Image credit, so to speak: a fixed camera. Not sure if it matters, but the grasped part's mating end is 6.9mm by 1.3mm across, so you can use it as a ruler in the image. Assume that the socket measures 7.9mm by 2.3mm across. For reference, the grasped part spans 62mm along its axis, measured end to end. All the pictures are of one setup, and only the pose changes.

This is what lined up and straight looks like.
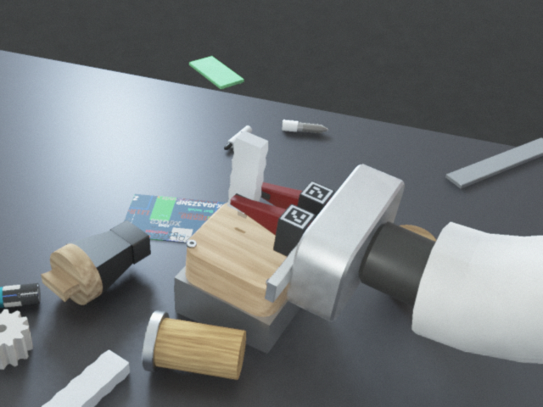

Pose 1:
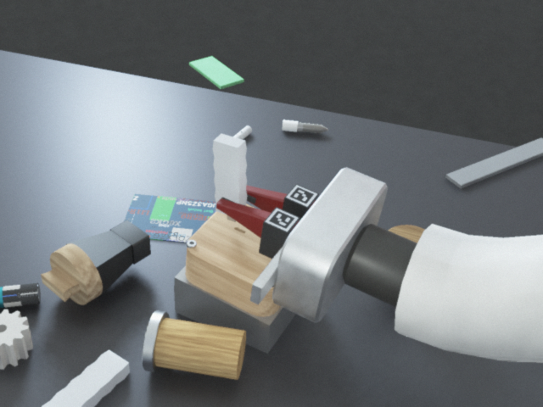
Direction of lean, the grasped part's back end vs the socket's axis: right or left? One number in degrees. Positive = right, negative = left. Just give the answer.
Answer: -7

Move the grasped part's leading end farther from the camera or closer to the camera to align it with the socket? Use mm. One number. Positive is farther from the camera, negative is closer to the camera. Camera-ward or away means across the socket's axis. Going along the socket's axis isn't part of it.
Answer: -2.7

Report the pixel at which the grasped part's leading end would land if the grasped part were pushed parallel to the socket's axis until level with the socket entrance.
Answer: (230, 226)

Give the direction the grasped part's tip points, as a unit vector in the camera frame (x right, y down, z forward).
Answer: [-0.01, 0.80, 0.60]

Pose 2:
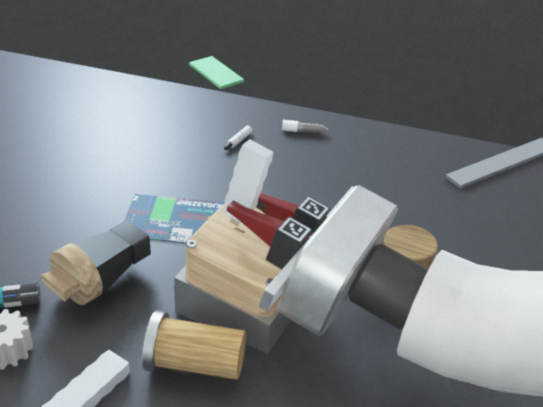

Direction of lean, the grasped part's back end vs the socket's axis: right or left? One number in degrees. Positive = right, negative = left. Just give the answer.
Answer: +8

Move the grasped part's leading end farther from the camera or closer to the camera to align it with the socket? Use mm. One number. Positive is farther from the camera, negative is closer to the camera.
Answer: +1.6

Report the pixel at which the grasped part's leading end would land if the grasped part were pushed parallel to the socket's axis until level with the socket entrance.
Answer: (233, 230)

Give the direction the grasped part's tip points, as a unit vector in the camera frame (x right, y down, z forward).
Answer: [-0.27, 0.75, 0.60]

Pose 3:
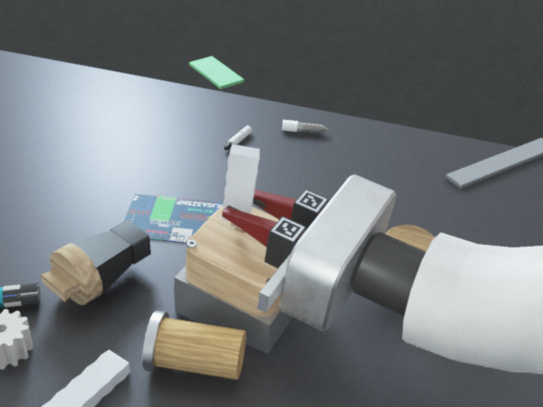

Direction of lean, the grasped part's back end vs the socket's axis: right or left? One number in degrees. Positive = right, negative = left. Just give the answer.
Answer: 0

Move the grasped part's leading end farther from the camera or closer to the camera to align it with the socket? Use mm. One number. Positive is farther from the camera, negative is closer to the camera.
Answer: +0.3

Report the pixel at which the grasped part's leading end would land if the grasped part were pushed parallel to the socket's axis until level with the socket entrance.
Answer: (234, 229)

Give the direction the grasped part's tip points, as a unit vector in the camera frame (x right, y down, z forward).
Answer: [-0.12, 0.76, 0.64]

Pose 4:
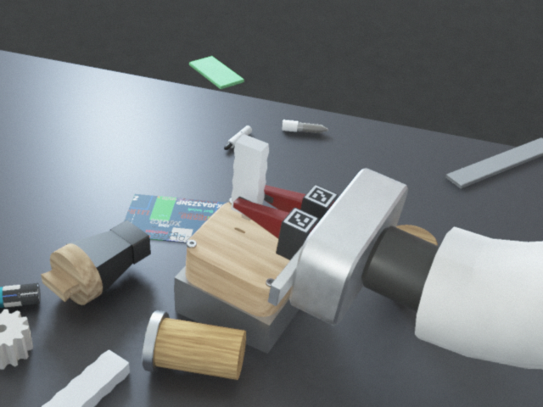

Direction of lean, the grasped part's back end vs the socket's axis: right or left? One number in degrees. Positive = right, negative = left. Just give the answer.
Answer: -2

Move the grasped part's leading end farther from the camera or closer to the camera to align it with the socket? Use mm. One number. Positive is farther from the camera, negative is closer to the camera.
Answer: +1.5

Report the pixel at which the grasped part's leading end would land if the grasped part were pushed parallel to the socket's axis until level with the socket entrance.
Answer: (244, 232)

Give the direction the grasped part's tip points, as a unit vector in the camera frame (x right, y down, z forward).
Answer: [-0.08, 0.74, 0.66]
